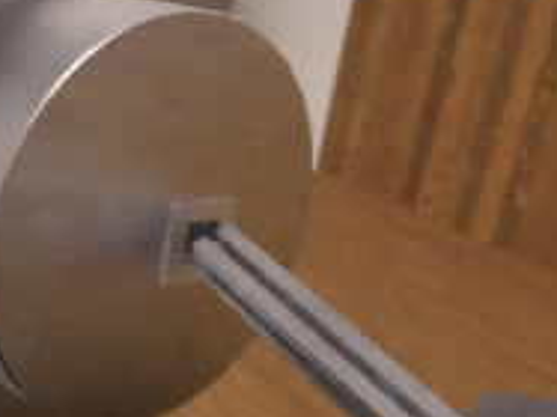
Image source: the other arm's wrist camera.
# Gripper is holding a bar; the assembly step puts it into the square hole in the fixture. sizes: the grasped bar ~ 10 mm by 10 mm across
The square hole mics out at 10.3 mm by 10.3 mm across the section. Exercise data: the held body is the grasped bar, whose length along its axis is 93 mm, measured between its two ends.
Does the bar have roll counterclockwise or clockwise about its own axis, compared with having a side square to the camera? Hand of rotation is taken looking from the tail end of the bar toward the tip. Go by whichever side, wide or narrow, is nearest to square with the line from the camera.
clockwise

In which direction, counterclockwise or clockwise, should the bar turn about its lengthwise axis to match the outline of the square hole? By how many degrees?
clockwise, 31°

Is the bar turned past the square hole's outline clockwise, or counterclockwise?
counterclockwise

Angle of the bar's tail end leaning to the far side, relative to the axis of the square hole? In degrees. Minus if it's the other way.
-6

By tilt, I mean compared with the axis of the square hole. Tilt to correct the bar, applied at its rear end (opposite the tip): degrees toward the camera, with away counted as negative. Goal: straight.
-6°

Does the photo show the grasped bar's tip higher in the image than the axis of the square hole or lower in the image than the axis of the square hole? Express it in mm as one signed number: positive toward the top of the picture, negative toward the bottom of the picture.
0

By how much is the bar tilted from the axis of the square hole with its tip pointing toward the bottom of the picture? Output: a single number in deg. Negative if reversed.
-13

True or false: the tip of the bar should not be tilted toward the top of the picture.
True
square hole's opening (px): [200, 243]
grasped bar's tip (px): [214, 250]
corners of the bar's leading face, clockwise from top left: [191, 244], [230, 223], [237, 257], [199, 277]
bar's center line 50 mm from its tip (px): [353, 374]
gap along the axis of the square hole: 6 mm
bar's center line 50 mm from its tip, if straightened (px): [400, 328]
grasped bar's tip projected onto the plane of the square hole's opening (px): [196, 243]
